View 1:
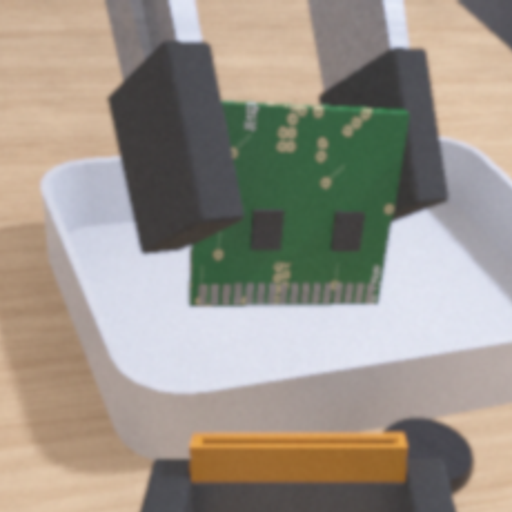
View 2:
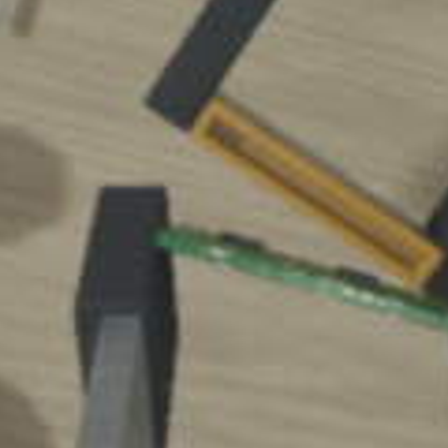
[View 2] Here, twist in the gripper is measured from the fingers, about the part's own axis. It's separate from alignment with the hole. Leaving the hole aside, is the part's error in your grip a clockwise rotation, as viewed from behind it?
Yes

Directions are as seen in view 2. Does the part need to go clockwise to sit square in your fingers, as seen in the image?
No

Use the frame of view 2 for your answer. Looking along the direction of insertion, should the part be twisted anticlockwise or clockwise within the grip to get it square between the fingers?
anticlockwise

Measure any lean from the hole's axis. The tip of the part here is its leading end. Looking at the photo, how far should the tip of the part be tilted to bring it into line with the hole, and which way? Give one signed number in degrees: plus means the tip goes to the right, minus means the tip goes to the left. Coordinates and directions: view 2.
-2.0°

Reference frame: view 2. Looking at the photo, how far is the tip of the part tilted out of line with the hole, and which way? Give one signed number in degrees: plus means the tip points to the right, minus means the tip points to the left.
2.0°

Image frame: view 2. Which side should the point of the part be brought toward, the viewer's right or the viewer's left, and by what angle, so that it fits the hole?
The viewer's left, 2.0°

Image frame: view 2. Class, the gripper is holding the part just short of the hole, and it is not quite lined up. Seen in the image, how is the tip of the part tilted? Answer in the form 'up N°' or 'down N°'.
down 7.8°

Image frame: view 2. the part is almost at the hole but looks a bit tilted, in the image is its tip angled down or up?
its tip is angled down.

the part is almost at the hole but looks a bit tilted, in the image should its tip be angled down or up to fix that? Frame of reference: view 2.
its tip should be angled up.

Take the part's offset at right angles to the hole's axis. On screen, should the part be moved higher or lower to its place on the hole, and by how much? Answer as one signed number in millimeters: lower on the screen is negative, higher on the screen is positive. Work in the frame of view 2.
+5.6 mm

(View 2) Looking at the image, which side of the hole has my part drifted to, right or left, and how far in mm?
Left, 1.2 mm

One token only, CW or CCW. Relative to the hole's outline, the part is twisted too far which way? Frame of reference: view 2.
CCW

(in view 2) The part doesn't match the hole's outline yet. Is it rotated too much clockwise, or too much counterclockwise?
It's rotated too much counterclockwise.
